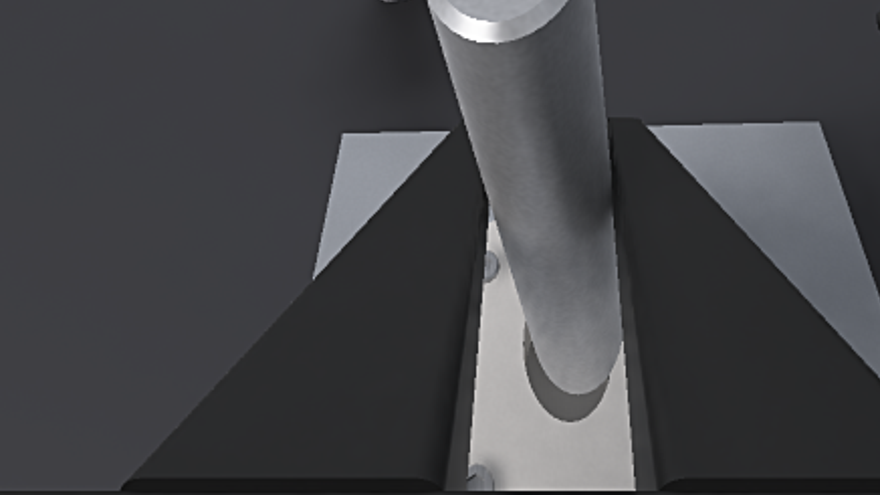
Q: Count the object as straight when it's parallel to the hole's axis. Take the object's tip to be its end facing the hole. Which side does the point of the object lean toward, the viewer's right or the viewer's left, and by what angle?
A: The viewer's right, 6°
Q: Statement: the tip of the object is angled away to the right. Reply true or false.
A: true
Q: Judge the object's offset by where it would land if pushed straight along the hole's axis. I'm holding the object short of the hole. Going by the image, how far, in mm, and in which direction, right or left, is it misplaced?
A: 1.5 mm, right
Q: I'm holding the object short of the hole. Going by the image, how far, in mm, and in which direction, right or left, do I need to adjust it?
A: 1.5 mm, left
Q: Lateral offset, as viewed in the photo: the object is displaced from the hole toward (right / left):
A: Right
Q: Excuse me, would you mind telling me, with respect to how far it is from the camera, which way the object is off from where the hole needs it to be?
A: Too near the camera
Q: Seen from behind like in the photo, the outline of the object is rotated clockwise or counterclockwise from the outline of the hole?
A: clockwise
